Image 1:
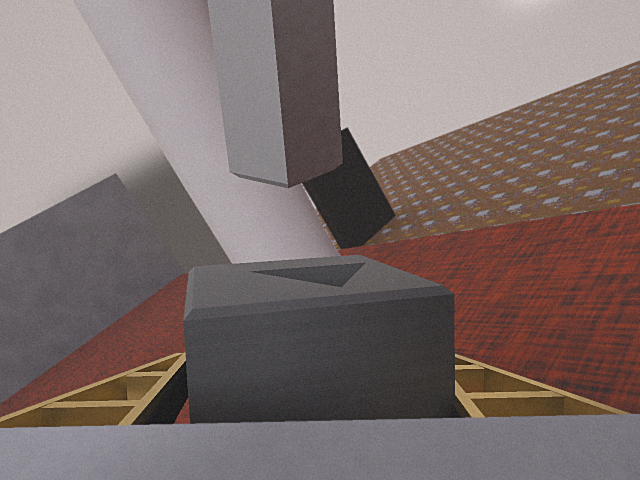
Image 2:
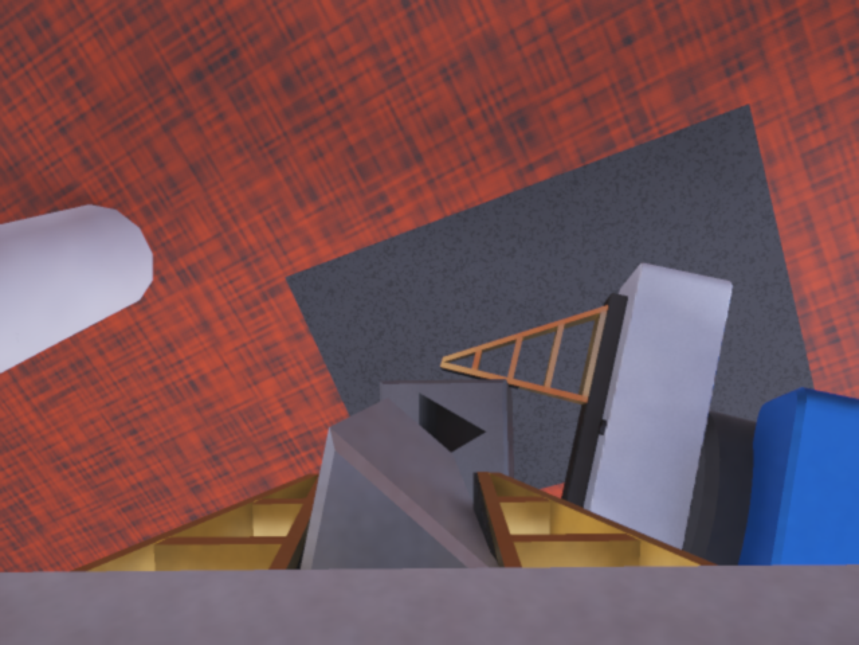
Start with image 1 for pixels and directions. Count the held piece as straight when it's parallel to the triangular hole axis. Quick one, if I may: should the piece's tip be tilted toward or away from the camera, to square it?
Toward

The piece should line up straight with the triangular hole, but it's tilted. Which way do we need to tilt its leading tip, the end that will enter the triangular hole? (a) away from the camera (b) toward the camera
b

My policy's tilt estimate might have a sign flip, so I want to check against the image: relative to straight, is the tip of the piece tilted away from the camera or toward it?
The tip is tilted away from the camera.

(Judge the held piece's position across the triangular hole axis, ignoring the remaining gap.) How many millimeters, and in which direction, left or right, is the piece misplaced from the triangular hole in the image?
5.3 mm, left

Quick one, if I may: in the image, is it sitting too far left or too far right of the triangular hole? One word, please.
left

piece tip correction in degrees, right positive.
-3

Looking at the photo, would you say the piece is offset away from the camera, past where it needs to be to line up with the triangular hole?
Yes

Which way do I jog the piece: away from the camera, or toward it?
toward

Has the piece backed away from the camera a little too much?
Yes
